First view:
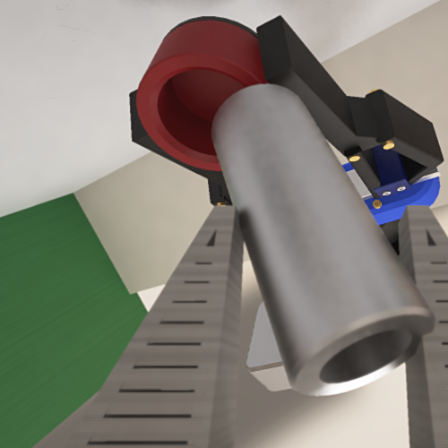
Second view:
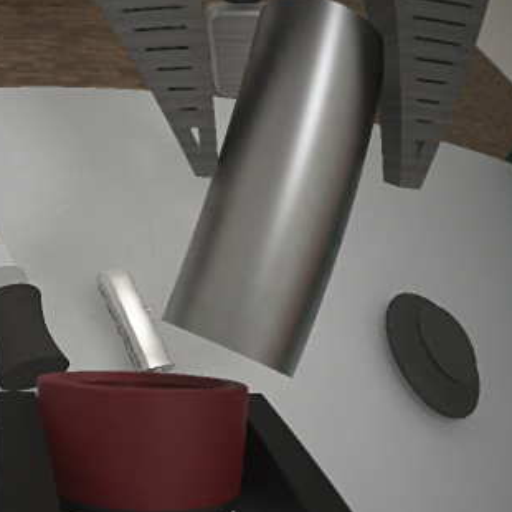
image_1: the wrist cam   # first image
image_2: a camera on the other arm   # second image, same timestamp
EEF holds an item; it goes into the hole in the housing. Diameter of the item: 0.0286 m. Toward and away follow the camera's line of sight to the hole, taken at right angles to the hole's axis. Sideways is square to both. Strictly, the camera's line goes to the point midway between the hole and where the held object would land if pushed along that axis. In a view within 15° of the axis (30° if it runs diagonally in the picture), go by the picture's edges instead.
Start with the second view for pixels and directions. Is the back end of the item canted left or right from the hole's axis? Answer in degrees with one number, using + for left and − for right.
-20
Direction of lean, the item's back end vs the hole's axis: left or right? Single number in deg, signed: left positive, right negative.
-20
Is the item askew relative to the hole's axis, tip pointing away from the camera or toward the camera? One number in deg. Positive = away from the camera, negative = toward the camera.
0
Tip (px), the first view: (261, 129)
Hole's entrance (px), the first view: (209, 120)
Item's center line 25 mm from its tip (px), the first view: (287, 185)
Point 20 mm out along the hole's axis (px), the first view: (196, 164)
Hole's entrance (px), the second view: (143, 379)
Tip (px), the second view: (227, 348)
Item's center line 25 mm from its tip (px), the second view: (270, 230)
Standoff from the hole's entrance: 6.8 mm
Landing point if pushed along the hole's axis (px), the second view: (225, 383)
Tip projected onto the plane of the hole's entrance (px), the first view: (263, 115)
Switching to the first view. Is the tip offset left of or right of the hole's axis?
Right
